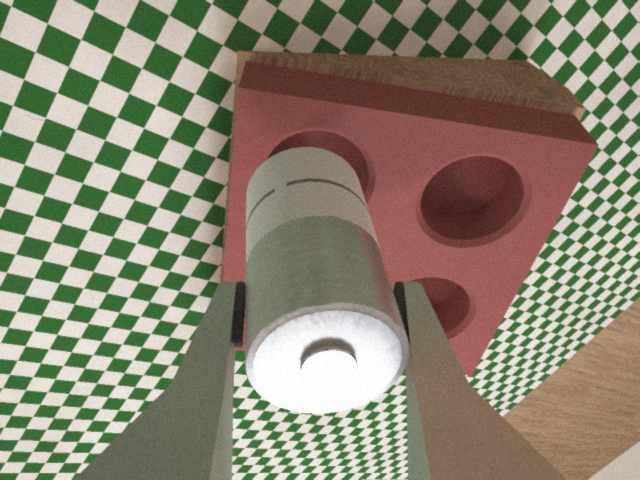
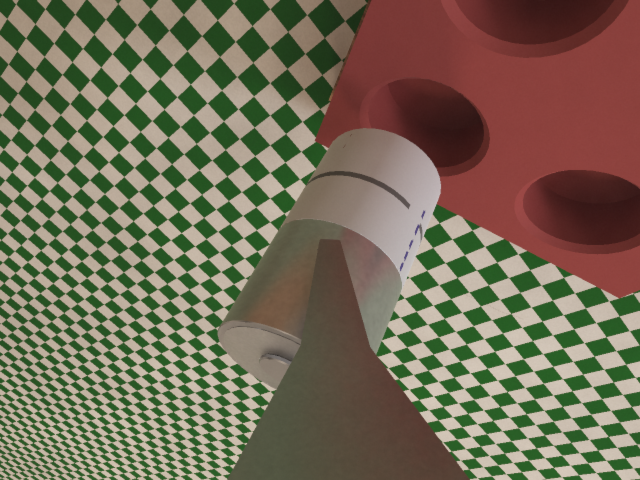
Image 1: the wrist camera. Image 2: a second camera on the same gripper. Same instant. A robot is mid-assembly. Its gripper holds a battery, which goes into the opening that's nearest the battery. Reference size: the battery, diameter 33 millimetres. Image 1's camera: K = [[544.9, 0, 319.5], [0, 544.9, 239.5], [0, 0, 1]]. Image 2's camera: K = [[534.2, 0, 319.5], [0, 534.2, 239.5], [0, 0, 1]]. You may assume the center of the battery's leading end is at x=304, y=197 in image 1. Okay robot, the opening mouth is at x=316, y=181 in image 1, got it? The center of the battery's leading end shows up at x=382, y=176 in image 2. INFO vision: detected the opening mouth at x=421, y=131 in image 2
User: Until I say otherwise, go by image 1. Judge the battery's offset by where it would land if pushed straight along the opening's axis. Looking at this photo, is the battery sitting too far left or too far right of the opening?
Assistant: It's sitting too far left.

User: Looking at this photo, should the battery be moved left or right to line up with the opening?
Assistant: It should be moved right.

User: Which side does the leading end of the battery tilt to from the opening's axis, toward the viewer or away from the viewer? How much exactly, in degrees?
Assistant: away, 2°

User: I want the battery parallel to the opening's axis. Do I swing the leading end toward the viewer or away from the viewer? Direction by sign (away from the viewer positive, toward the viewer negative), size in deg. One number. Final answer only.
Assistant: -2

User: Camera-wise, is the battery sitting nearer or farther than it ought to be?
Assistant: nearer

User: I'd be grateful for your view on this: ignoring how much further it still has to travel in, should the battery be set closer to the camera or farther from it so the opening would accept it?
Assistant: farther
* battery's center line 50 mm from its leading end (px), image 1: x=322, y=324
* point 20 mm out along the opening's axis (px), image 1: x=315, y=218
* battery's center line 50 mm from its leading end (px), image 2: x=306, y=325
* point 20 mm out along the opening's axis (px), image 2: x=399, y=184
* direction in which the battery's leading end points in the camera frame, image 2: [0.40, -0.73, 0.55]
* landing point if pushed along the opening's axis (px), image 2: x=401, y=132
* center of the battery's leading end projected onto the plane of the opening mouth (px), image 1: x=305, y=166

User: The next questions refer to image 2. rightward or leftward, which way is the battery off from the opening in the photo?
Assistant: leftward

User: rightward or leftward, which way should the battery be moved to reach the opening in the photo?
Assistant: rightward
